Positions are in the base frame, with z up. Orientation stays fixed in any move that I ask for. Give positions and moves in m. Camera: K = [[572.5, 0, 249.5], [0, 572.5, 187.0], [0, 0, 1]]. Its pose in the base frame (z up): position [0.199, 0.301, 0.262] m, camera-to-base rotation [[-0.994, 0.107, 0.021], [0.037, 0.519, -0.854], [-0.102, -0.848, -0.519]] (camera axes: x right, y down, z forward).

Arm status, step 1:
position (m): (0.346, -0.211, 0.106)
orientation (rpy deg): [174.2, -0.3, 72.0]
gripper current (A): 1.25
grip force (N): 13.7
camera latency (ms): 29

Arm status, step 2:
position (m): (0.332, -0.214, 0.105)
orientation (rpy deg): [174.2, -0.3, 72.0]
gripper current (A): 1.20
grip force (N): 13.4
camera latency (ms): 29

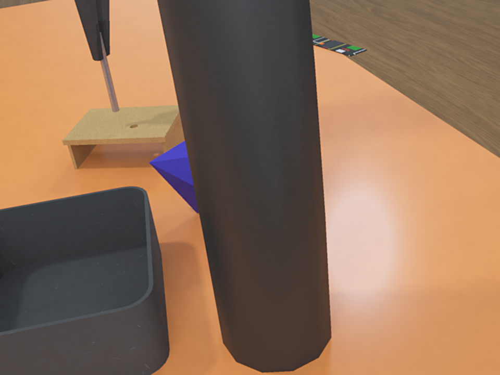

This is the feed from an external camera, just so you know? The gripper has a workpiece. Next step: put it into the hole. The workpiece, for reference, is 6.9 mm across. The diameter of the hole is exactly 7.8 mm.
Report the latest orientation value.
[174.2, -0.3, 72.0]
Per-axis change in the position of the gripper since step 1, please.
(-0.014, -0.003, -0.001)
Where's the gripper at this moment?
(0.332, -0.214, 0.105)
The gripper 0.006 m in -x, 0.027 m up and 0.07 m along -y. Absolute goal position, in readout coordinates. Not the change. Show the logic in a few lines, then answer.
Now at (0.332, -0.214, 0.105)
Move by (-0.006, -0.070, 0.027)
x: 0.332 - 0.006 = 0.326
y: -0.214 - 0.070 = -0.284
z: 0.105 + 0.027 = 0.132
Answer: (0.326, -0.284, 0.132)
